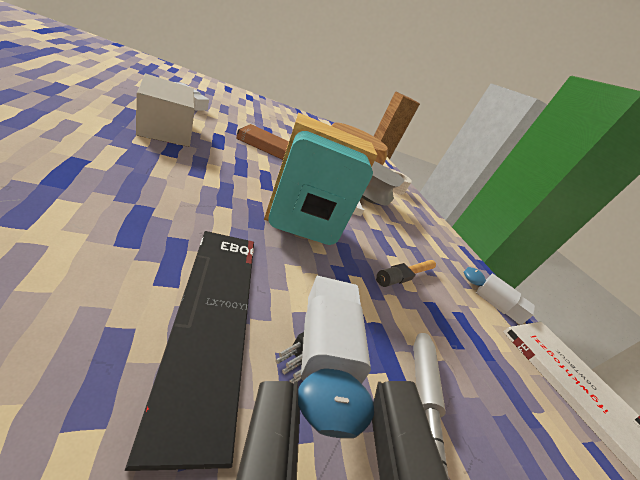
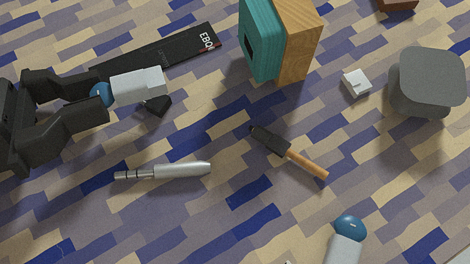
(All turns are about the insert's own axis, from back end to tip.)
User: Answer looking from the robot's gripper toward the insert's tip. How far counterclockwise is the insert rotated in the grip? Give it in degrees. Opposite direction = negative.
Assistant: -17
